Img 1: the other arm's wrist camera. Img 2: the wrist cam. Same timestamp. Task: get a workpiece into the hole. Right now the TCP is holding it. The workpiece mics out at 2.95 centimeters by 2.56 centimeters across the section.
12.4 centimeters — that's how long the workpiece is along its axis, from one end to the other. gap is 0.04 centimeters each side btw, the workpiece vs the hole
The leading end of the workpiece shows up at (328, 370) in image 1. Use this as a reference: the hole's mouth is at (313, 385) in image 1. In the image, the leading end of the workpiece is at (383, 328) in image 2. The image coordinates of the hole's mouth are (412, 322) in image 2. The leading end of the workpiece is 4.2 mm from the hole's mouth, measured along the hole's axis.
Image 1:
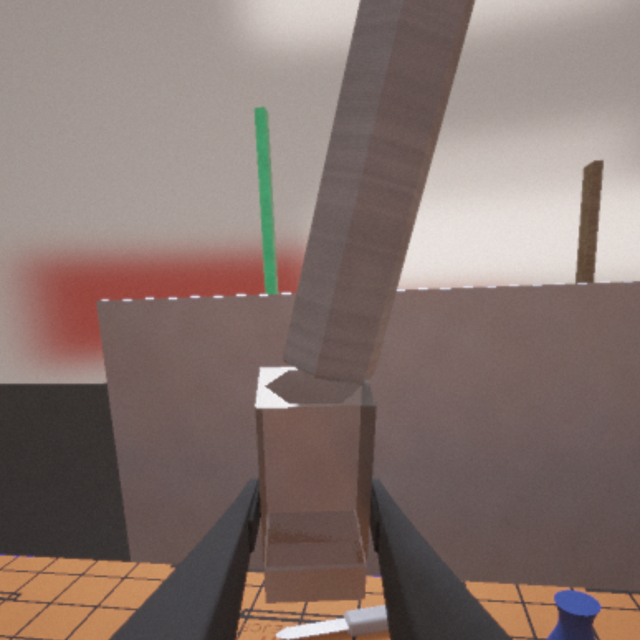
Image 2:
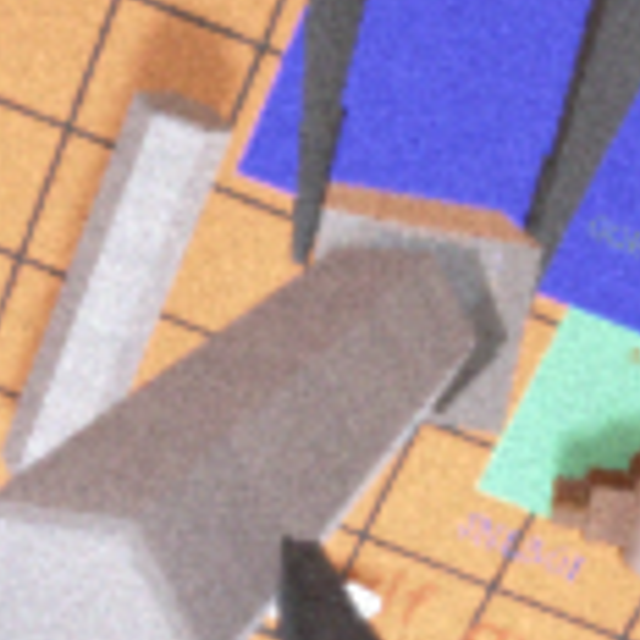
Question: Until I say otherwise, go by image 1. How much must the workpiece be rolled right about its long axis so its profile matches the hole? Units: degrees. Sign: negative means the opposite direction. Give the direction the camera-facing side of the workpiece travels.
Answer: -8
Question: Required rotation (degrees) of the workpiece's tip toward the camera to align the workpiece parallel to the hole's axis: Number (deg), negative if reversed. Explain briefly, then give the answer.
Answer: If it were straight, the workpiece would be seen about 68° from end-on
It's seen about 77° from end-on
Its back end leans 77 - 68 = 9° away from the camera, so its tip points toward the camera
So: -9
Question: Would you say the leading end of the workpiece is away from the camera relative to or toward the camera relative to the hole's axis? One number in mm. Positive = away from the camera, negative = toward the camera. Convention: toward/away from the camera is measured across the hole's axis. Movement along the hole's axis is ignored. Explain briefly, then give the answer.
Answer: Tip at (328, 370), hole at (313, 385)
Gap along the axis ≈ 4.2 mm
Pushed straight in, it lands at (328, 383)
Its miss has a component of 1.7 px away from the camera
Scale that way ≈ 1.3 px/mm
Offset = 1.7 / 1.3 = 1.3 mm
So: +1.3
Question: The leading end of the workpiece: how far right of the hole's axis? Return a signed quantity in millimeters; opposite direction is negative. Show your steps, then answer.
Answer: Tip at (328, 370), hole at (313, 385)
Gap along the axis ≈ 4.2 mm
Pushed straight in, it lands at (328, 383)
Its miss has a component of 14.2 px right
Scale that way ≈ 3.25 px/mm
Offset = 14.2 / 3.25 = 4.4 mm
So: +4.4
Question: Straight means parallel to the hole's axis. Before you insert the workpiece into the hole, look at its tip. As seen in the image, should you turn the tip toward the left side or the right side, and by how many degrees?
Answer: The right side, 13 degrees
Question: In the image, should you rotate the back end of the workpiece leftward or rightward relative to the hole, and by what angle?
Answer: Leftward, 13°
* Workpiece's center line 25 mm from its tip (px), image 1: (348, 289)
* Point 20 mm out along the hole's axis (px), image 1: (314, 321)
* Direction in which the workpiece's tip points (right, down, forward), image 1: [-0.23, 0.93, 0.28]
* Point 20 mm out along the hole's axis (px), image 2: (417, 342)
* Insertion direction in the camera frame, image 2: [0.13, -0.14, 0.98]
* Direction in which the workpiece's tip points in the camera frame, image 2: [0.38, -0.22, 0.90]
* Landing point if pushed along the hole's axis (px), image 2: (383, 324)
